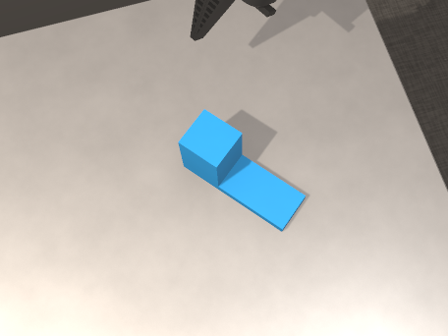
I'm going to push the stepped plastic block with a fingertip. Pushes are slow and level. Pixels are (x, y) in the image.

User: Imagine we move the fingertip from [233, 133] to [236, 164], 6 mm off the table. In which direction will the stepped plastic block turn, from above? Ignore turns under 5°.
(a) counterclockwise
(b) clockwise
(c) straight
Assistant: b

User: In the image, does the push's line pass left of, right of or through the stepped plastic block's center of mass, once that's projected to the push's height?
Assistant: Right of it

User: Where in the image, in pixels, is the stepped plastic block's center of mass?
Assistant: [222, 159]
